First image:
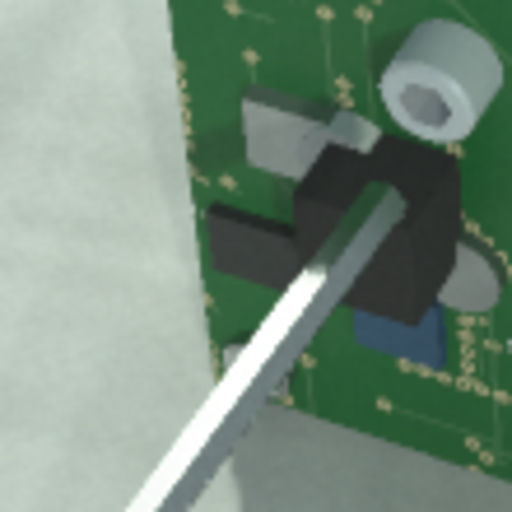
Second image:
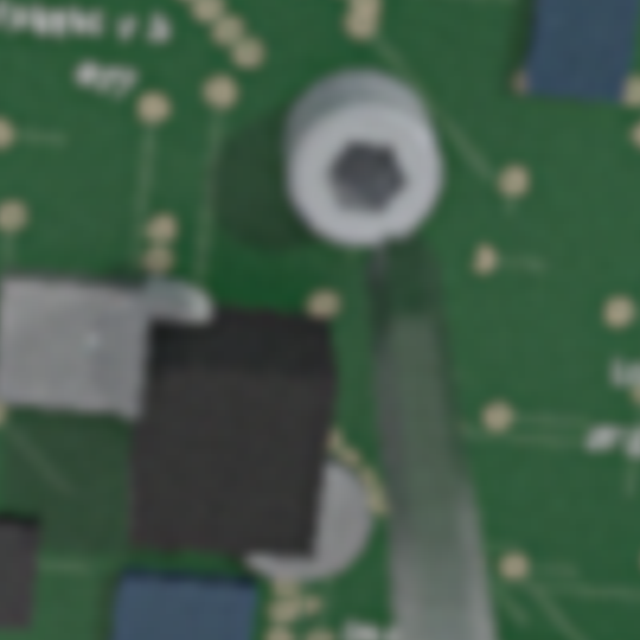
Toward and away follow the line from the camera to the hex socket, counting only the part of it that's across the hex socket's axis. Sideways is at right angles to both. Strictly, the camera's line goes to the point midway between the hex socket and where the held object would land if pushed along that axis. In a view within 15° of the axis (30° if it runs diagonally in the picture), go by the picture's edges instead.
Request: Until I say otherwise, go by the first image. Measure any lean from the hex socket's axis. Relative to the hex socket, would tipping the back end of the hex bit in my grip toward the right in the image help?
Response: Yes
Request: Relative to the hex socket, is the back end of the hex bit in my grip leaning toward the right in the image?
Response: No
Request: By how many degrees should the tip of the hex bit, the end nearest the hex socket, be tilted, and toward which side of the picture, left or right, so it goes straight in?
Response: 2° to the left
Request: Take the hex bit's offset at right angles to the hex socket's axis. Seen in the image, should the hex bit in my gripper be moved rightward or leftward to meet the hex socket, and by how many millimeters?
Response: Leftward, 1 mm
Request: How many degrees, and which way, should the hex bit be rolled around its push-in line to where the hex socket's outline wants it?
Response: 9° clockwise.
